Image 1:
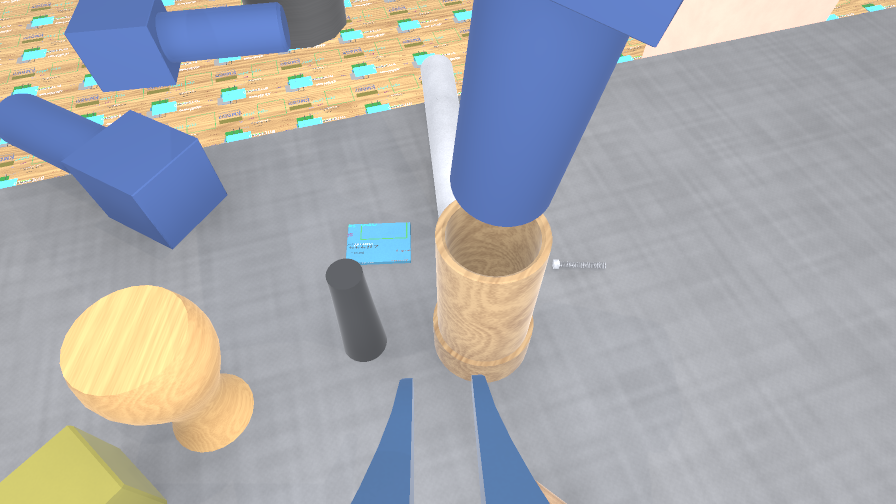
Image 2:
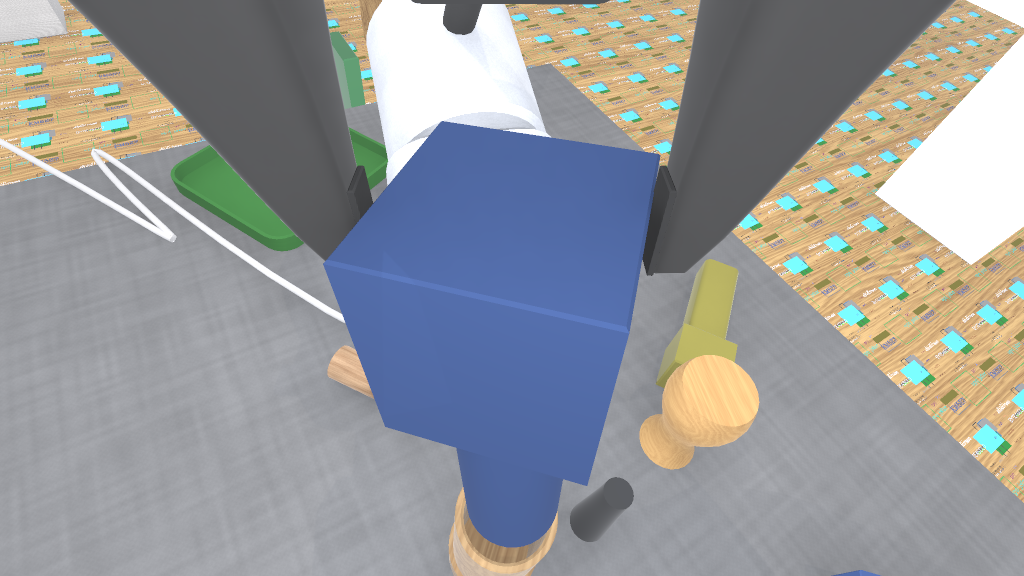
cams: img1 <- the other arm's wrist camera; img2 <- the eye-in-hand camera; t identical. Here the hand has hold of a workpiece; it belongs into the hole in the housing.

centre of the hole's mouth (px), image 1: (493, 233)
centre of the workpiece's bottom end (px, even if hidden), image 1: (501, 185)
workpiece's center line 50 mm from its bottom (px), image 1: (542, 45)
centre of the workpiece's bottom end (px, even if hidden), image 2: (512, 500)
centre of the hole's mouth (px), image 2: (506, 513)
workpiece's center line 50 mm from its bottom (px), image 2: (512, 425)
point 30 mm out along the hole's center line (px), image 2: (516, 492)
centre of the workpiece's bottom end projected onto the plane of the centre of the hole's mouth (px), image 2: (505, 515)
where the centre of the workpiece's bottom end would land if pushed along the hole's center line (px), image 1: (495, 232)

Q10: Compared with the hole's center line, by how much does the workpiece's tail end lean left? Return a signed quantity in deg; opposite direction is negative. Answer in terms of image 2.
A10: +6

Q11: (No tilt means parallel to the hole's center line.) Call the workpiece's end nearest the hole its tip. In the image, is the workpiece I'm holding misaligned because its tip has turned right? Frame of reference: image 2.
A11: Yes

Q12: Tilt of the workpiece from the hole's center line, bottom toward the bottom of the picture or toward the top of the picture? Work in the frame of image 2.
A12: down

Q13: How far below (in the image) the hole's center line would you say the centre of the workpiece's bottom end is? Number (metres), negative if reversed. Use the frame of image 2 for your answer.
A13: 0.000

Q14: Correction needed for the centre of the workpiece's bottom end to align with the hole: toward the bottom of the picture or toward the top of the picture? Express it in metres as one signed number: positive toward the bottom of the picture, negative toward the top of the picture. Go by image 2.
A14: 0.000

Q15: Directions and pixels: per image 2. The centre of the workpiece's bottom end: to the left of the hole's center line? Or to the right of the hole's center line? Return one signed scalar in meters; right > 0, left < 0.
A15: 0.000

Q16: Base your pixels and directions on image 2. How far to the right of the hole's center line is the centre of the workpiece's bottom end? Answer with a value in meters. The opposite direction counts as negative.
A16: 0.000

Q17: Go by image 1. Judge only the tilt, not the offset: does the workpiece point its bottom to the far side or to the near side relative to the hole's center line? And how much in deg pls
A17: far side, 8°

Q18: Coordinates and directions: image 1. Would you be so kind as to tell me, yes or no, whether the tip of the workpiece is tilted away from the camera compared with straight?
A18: Yes
